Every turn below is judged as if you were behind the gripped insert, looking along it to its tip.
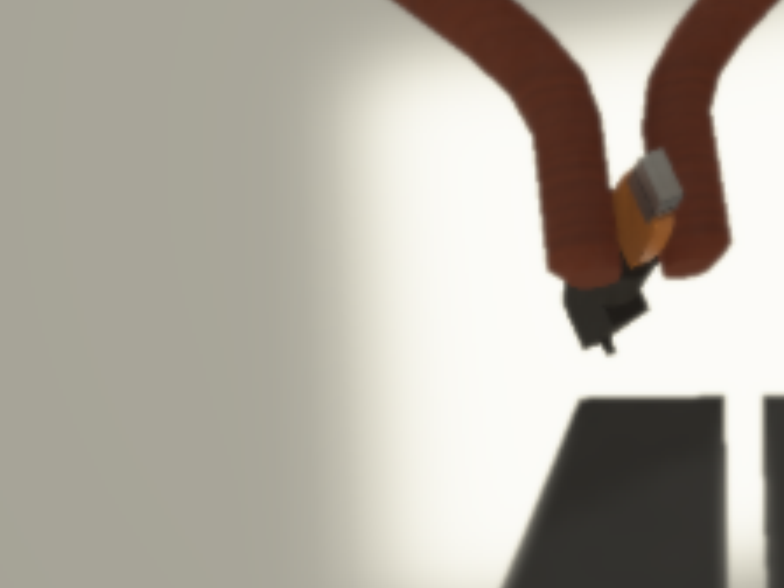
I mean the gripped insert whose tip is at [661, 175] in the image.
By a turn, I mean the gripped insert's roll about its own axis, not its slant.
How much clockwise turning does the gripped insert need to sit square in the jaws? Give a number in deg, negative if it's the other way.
-18
